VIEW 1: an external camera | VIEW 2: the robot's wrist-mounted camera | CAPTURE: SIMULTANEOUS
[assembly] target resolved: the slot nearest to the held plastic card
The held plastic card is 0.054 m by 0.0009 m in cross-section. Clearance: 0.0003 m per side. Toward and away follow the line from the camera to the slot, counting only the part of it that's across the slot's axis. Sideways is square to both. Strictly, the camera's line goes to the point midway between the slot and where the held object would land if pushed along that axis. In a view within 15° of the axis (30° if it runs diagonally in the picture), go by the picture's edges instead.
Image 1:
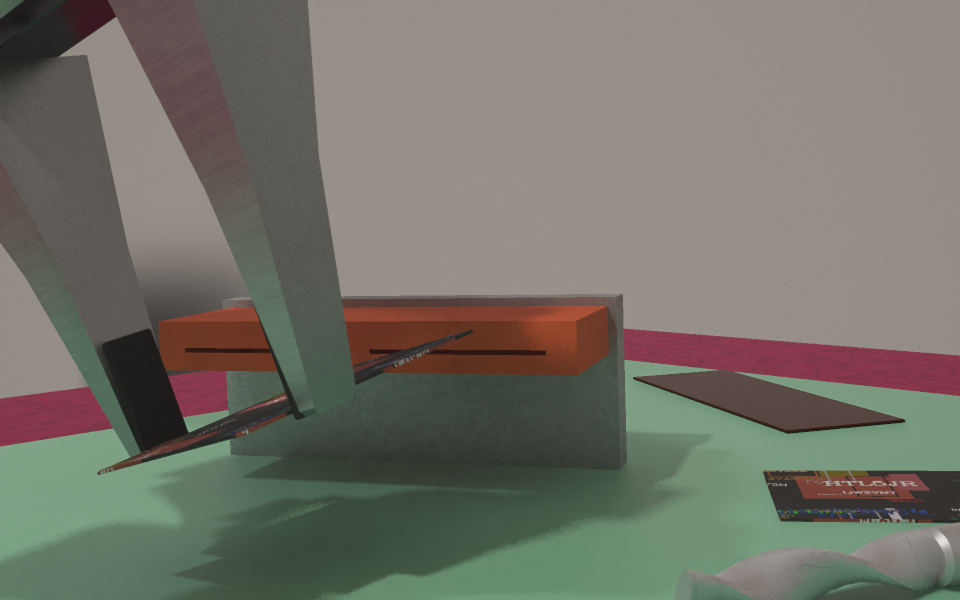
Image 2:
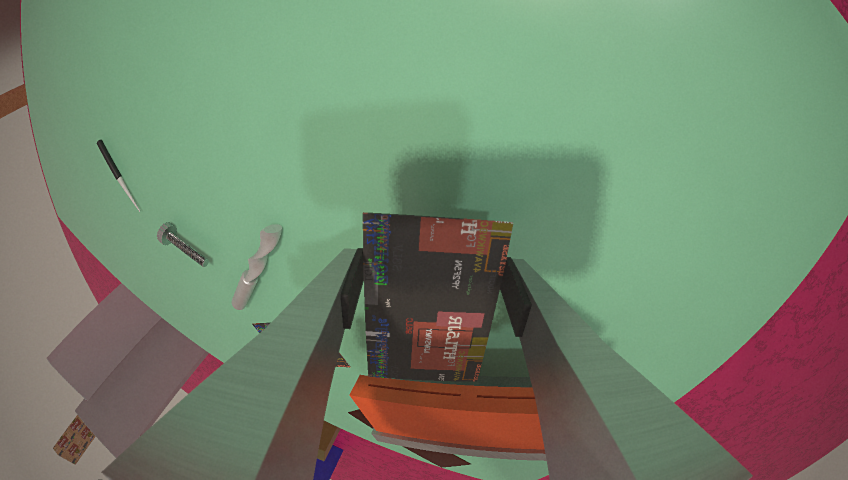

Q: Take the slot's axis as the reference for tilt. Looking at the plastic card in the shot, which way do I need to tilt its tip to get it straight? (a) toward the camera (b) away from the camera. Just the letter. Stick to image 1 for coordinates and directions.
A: b

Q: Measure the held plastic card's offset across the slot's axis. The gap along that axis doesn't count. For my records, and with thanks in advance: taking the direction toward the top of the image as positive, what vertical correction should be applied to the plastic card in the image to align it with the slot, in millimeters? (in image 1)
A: -5.6 mm

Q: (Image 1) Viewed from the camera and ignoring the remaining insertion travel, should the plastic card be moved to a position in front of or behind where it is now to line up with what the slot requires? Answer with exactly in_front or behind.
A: in_front

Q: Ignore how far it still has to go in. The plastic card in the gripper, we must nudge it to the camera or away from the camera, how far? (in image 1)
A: To the camera, 9.7 mm.

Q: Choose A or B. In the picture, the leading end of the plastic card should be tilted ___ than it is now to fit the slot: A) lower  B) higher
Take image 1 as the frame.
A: A

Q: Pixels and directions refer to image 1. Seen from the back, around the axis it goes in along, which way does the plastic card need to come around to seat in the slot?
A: Clockwise

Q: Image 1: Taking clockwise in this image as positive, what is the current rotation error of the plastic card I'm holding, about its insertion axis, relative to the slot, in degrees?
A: -17°

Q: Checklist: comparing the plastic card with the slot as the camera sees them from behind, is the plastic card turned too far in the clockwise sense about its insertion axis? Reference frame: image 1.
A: No
